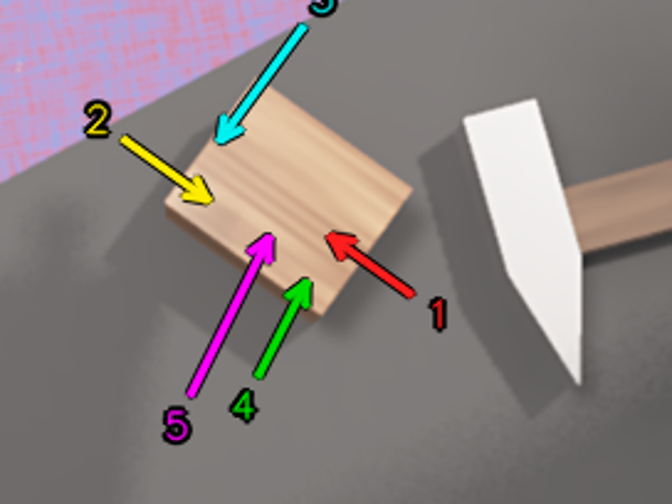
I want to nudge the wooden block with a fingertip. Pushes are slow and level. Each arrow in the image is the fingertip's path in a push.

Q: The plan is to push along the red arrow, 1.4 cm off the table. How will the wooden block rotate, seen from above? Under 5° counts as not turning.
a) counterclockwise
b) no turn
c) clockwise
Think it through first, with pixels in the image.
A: The push goes from [410, 293] to [331, 237].
In the image, it goes mostly left.
The center of mass is at [285, 203].
The push's line passes through the center of mass.
Pushing left, through the center of mass, slides it with almost no turn.
Answer: b
